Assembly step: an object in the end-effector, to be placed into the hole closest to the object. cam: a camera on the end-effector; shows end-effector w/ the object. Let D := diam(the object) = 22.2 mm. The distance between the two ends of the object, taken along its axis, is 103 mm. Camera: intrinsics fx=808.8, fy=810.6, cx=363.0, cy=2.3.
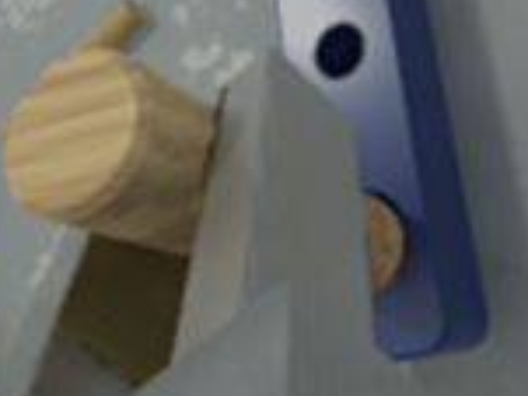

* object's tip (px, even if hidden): x=358, y=246
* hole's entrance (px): x=366, y=238
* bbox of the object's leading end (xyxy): [320, 204, 398, 290]
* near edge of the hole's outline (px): x=409, y=243
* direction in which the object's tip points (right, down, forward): [0.34, 0.40, 0.85]
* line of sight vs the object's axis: 22 degrees
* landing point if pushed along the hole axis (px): x=365, y=247
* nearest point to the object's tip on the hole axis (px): x=359, y=237
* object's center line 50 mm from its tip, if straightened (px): x=228, y=232
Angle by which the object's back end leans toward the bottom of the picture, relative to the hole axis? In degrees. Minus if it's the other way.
-6
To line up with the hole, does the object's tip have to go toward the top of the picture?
yes
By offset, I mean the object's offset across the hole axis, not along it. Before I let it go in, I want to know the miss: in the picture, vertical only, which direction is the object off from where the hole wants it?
Down
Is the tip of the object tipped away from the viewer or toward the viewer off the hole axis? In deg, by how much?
away, 7 degrees
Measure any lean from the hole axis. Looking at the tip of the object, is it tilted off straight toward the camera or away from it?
Away
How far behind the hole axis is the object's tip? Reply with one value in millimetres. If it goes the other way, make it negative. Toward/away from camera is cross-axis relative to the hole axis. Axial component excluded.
0
